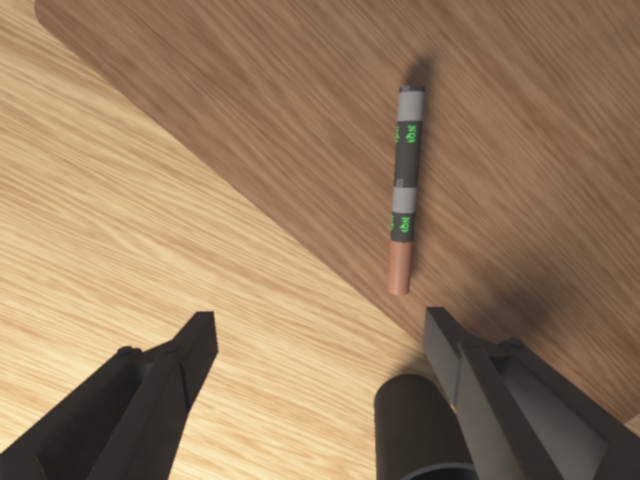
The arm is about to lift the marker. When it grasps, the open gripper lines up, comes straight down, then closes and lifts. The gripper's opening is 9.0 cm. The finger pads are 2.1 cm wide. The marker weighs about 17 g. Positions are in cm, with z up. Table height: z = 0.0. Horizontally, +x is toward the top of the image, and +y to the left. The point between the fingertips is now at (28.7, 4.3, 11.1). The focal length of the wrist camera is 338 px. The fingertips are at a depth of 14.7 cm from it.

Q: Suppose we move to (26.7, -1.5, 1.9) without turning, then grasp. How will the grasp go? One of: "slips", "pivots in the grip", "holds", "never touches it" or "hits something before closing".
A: never touches it

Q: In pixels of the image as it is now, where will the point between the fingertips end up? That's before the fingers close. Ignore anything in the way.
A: (401, 284)
